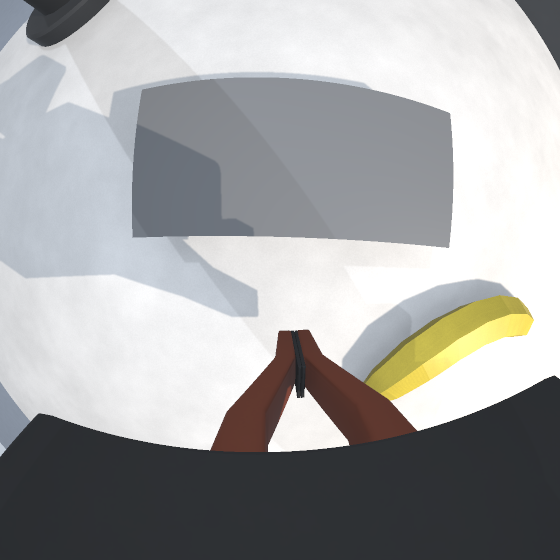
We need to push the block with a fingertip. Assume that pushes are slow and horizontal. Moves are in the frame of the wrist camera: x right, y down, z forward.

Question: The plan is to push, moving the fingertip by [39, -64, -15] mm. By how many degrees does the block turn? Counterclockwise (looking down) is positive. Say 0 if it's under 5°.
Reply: 21
